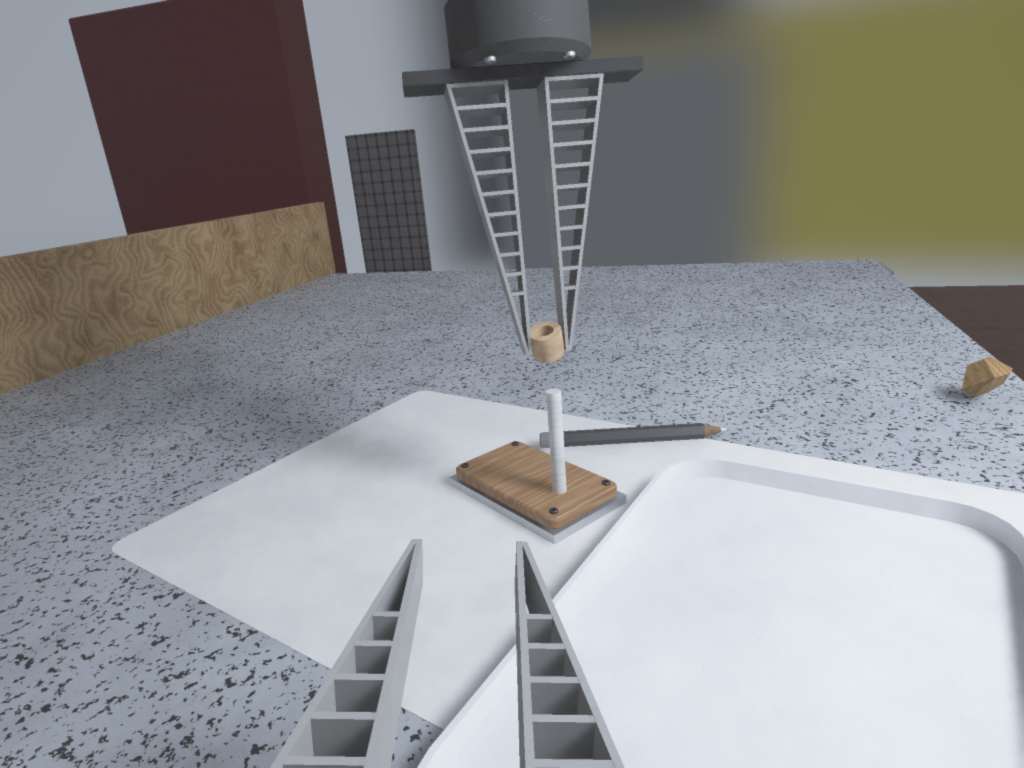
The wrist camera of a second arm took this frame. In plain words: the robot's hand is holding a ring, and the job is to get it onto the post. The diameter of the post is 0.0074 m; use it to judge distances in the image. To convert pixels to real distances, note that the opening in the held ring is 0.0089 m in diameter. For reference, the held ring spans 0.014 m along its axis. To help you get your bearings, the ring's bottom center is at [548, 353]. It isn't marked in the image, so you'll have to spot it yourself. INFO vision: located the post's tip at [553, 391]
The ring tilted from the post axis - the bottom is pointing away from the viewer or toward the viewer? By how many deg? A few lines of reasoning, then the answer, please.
Bottom at [548, 353]
10 mm back along its center line: [545, 337]
If it were straight, that would be at [547, 334]
The difference has a component of 1.7 px toward the viewer
At about 0.56 px/mm, that's 1.7 / 0.56 = 3.0 mm
Its upper end leans asin(3.0 / 10) = 17° that way, so its bottom points away from the viewer
Answer: 17° away

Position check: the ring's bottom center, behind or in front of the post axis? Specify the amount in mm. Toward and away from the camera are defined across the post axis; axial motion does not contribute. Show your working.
Bottom at [548, 353], post at [553, 391]
Gap along the axis ≈ 18.4 mm
Pushed straight on, it lands at [551, 388]
Its miss has a component of 3.3 px away from the viewer
Scale that way ≈ 0.7 px/mm
Offset = 3.3 / 0.7 = 4.7 mm
Answer: 4.7 mm behind

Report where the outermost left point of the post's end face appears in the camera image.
[546, 391]

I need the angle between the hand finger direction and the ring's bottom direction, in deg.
26

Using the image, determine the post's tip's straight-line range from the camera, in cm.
32.5 cm

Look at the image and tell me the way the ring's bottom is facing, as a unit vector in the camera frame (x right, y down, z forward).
[0.18, 0.77, 0.61]
